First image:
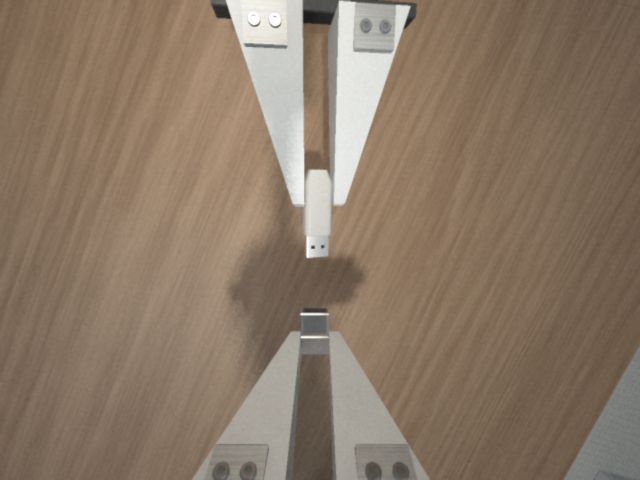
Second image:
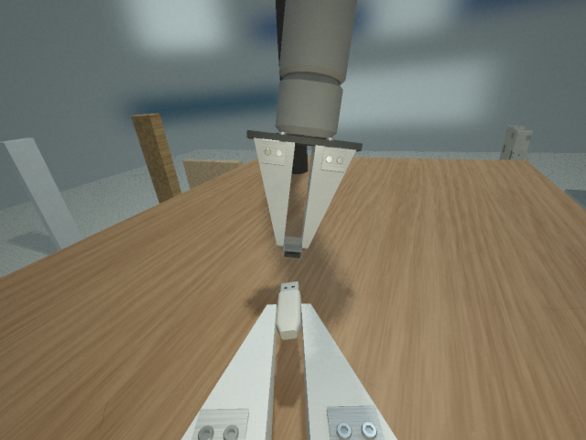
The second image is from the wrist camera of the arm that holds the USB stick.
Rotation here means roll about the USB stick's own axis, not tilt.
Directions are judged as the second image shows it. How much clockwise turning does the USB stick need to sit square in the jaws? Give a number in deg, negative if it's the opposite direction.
9
